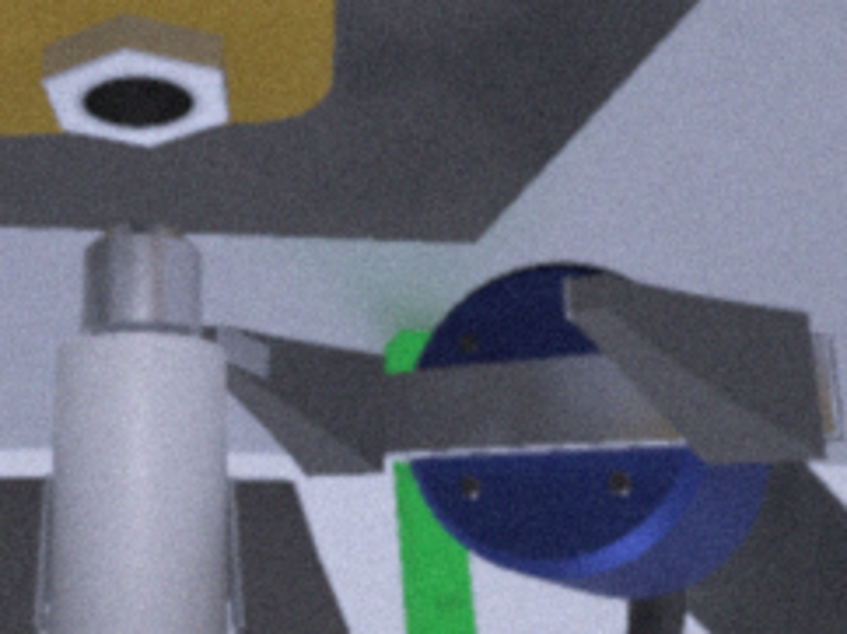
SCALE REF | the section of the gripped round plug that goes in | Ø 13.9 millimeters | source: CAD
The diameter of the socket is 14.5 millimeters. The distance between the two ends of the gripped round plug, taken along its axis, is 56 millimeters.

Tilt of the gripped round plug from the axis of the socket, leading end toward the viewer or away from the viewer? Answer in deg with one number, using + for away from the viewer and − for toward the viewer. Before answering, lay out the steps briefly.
If it were straight, the gripped round plug would be seen about 69° from end-on
It's seen about 71° from end-on
Its rear end leans 71 - 69 = 2° away from the viewer, so its leading end points toward the viewer
So: -2

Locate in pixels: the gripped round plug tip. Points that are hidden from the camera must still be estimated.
(142, 237)

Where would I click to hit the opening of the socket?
(138, 103)

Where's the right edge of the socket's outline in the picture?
(195, 103)

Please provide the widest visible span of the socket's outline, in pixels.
114

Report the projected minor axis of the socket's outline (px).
53

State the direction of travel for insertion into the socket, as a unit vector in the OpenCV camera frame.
[0.00, -0.91, 0.41]

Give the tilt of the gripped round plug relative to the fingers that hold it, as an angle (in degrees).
30

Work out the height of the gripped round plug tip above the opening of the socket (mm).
19.5

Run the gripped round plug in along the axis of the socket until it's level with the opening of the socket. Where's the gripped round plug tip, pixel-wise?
(143, 92)

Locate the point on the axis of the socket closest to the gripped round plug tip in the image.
(136, 246)
